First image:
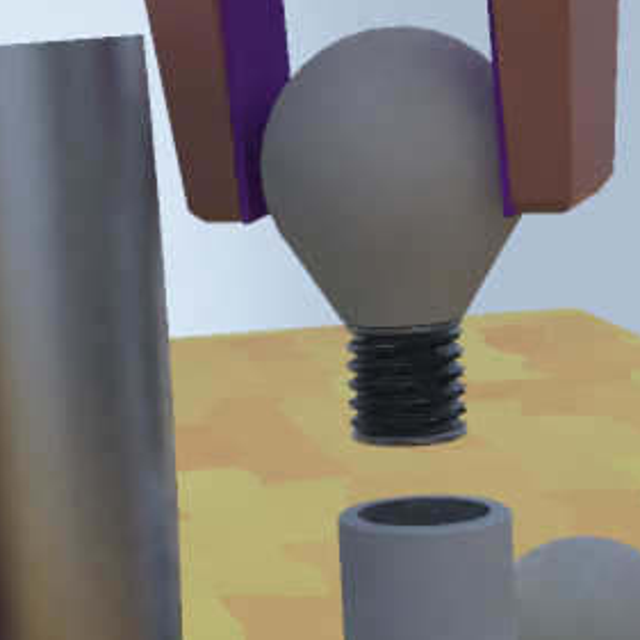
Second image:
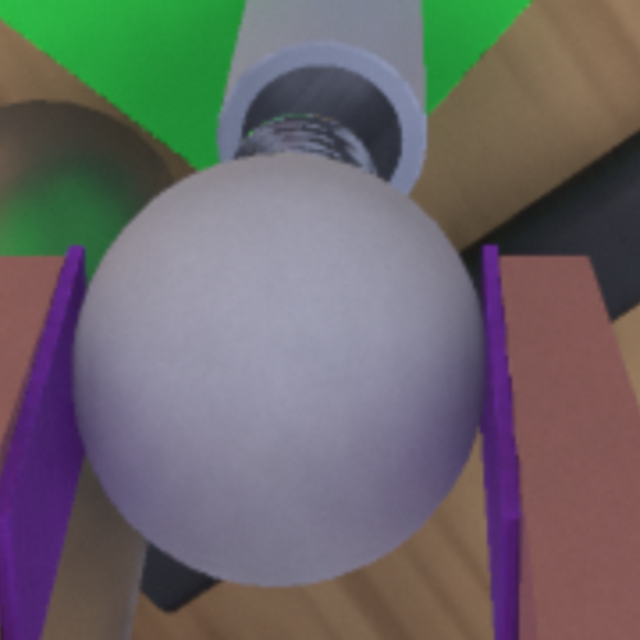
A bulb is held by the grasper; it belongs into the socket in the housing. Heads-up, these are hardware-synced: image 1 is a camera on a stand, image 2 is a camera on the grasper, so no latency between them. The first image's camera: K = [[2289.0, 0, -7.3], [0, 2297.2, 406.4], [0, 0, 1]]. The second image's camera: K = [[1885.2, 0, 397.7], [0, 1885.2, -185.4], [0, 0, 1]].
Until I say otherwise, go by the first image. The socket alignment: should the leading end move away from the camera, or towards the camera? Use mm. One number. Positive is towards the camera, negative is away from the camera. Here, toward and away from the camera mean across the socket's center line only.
+0.5

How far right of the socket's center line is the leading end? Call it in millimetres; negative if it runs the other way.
-1.3

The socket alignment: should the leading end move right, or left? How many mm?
right, 1.3 mm

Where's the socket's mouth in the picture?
[423, 511]

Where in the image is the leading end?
[408, 436]

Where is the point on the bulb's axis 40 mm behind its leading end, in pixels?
[392, 92]

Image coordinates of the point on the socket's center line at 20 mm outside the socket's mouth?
[415, 343]

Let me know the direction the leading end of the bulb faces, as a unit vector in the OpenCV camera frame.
[0.08, 0.99, 0.15]

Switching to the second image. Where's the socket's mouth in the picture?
[321, 141]

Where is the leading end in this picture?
[302, 180]

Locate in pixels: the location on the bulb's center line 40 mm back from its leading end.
[274, 421]

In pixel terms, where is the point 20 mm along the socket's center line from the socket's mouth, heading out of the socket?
[312, 235]

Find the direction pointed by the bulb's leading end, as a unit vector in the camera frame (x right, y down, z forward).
[0.00, -0.24, 0.97]

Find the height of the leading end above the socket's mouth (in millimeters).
8.9 mm

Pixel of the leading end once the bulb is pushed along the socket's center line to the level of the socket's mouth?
[306, 141]

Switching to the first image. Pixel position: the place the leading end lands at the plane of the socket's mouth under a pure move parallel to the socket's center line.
[412, 511]

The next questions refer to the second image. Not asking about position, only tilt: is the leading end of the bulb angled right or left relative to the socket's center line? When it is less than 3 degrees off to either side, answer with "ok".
ok
